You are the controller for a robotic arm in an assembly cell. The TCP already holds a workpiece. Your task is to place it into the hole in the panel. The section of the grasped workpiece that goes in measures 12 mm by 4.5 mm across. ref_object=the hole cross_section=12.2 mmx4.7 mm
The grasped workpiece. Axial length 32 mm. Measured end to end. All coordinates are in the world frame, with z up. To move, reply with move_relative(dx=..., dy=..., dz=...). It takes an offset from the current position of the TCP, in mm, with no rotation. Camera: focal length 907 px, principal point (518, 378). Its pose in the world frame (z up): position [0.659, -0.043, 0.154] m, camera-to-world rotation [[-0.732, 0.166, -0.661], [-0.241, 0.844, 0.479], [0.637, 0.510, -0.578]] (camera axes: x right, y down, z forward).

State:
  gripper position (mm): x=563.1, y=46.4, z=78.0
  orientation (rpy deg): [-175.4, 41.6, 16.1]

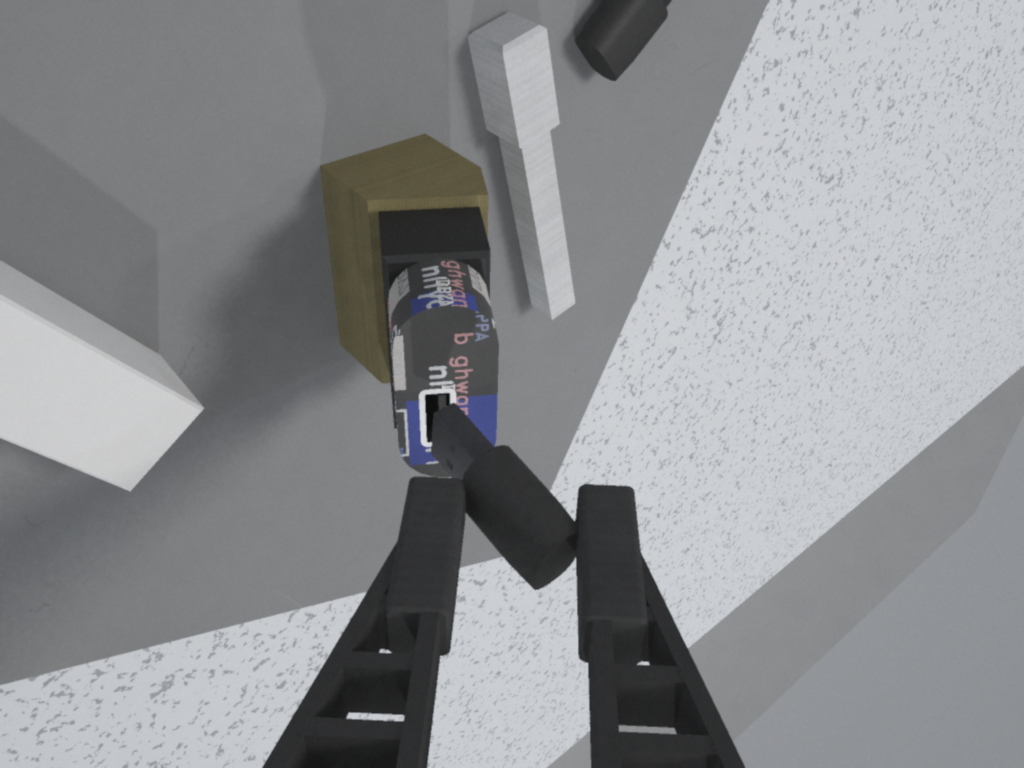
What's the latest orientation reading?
[-175.4, 41.6, 16.1]
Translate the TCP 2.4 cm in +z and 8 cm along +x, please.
move_relative(dx=80.0, dy=0.0, dz=24.0)
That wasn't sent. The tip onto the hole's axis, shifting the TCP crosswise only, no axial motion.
move_relative(dx=-1.5, dy=5.3, dz=0.0)
